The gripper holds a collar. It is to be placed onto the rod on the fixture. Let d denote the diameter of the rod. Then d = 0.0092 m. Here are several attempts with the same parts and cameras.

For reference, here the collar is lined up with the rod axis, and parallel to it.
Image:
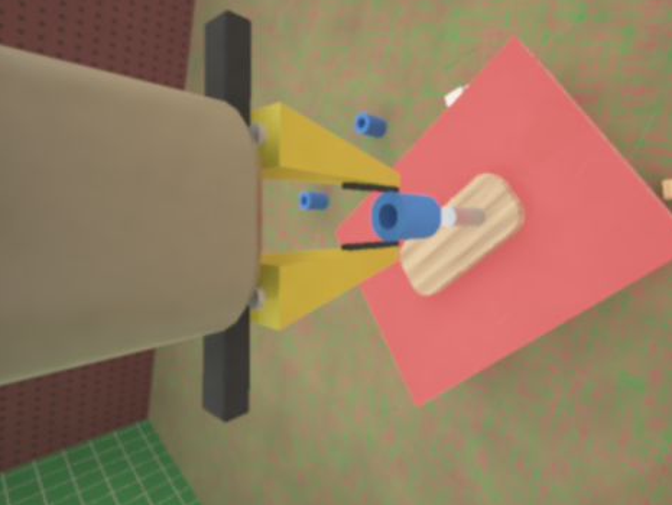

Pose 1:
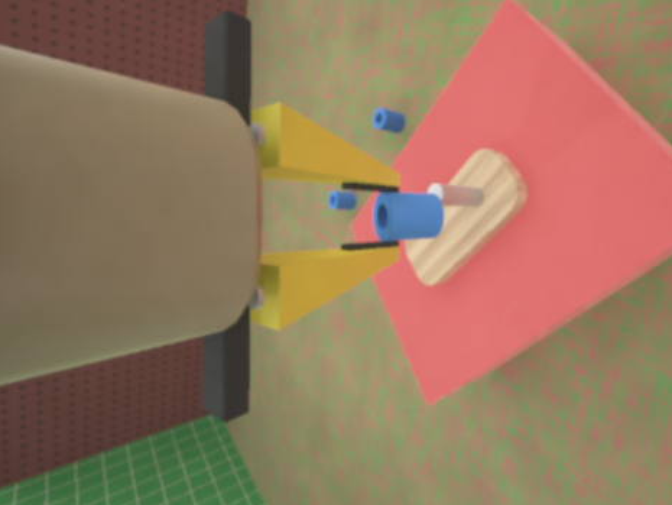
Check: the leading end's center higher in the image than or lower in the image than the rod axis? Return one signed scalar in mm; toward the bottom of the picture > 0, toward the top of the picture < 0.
8.7

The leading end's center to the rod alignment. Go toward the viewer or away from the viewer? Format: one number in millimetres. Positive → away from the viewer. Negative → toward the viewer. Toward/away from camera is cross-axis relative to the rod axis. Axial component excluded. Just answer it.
3.8
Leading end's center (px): (432, 215)
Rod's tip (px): (435, 194)

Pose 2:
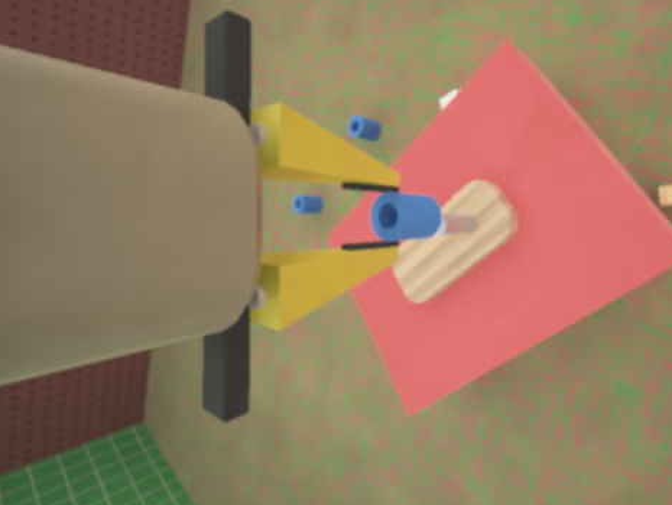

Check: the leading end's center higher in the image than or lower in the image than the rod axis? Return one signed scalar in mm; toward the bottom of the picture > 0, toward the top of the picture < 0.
-3.6

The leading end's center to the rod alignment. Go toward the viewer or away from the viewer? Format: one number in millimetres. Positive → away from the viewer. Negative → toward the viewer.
1.6
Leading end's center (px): (424, 216)
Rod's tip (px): (437, 224)

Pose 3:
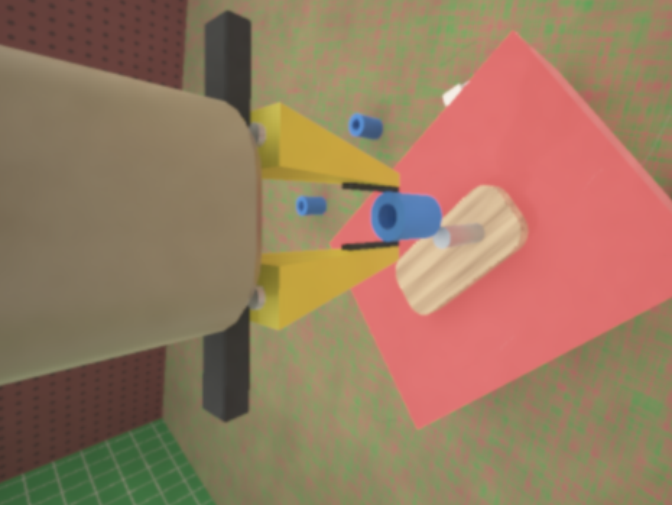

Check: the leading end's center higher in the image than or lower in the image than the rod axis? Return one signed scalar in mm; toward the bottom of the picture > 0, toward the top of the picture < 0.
-9.3

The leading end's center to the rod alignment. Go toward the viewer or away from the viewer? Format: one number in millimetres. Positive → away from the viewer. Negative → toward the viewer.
-5.2
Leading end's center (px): (425, 216)
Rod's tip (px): (441, 237)

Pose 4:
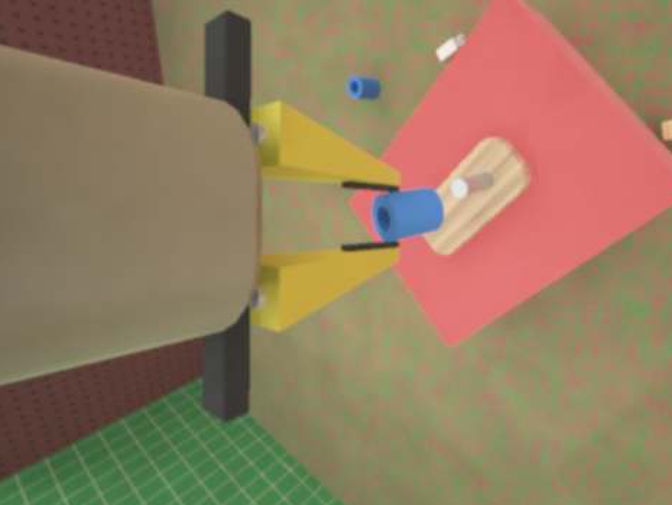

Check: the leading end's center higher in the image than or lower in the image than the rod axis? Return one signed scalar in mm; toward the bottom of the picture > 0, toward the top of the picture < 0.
5.1

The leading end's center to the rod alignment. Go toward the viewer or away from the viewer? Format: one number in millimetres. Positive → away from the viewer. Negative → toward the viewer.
4.7
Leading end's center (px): (430, 209)
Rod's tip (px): (459, 188)

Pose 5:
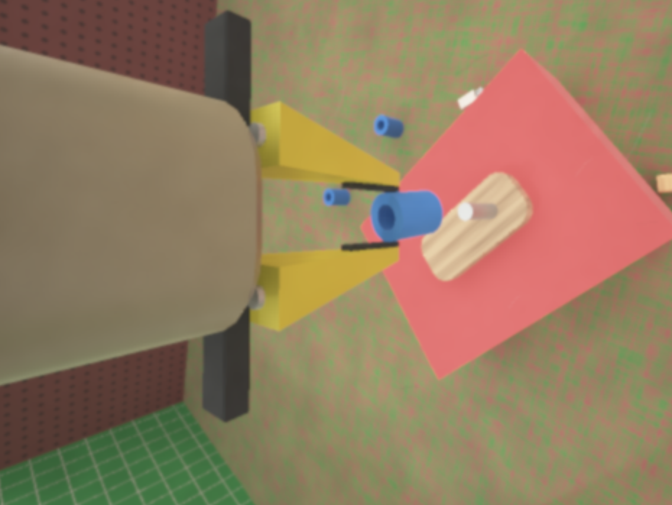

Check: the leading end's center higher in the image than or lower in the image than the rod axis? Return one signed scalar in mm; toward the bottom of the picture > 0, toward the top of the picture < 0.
-0.2

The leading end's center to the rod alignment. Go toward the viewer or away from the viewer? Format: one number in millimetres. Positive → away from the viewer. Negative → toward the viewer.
9.1
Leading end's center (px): (426, 212)
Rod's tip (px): (465, 211)

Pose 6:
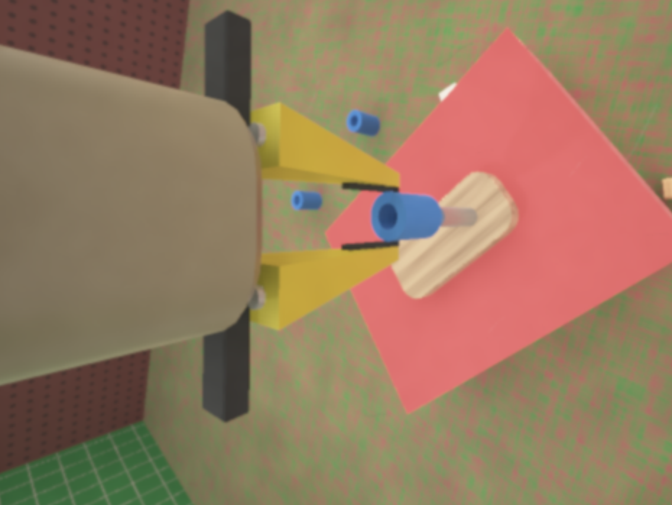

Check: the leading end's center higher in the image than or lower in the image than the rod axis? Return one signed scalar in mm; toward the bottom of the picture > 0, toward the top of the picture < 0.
-0.1

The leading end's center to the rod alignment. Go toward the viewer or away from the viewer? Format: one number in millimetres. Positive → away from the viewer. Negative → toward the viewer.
-0.1
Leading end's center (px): (424, 216)
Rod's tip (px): (436, 216)

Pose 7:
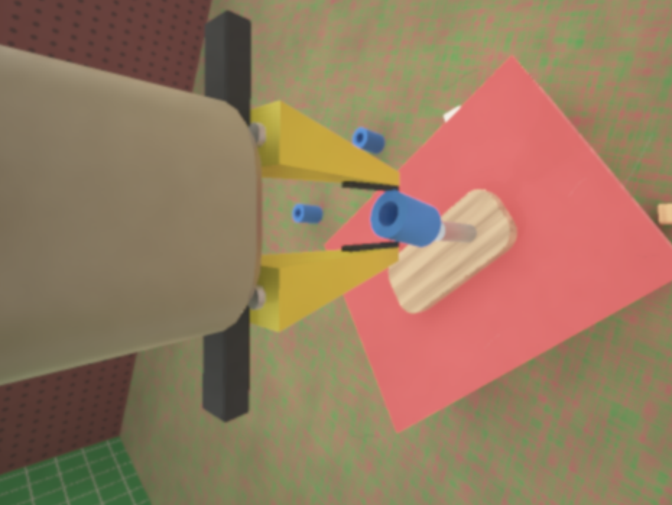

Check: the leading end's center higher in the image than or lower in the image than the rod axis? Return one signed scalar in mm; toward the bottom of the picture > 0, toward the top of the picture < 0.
-1.5

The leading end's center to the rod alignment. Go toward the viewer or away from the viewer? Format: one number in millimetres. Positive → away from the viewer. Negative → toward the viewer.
1.5
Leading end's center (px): (423, 225)
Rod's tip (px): (436, 230)
